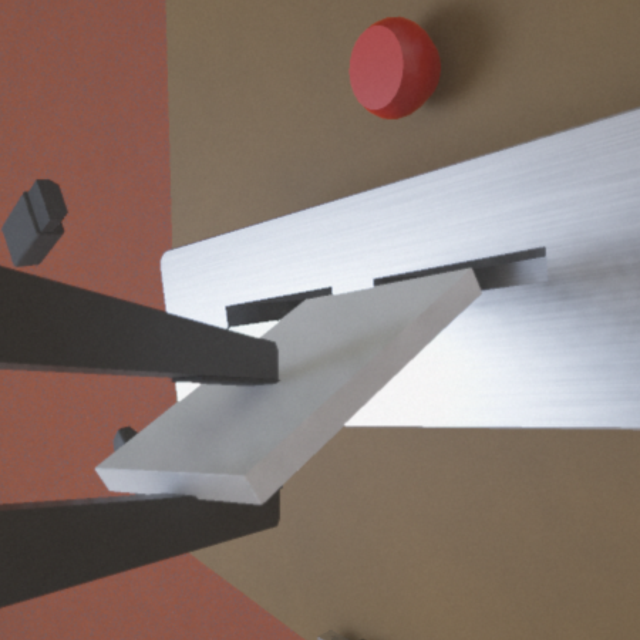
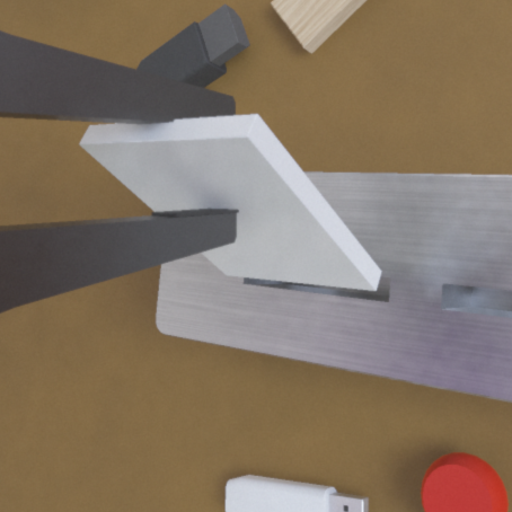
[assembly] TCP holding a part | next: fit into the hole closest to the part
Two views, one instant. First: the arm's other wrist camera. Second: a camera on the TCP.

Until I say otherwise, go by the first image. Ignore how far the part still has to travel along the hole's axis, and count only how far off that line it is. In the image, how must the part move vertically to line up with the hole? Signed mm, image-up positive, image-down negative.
+2.6 mm
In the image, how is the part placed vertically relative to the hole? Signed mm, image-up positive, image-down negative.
-2.6 mm
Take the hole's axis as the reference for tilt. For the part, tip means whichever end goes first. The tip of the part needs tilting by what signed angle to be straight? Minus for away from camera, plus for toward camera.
+4°
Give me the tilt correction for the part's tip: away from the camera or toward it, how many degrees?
Toward the camera, 4°
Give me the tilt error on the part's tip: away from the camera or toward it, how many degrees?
Away from the camera, 4°
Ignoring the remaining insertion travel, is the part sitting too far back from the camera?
Yes.
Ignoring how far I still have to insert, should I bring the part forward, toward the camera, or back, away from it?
I should bring it forward.
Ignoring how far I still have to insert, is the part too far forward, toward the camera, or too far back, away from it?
It's too far back.
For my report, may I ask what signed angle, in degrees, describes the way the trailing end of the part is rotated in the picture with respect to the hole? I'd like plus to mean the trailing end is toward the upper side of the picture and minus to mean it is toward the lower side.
-26°
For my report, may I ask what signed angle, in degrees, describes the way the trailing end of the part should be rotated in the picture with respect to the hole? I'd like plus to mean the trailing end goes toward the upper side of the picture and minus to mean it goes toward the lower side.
+26°
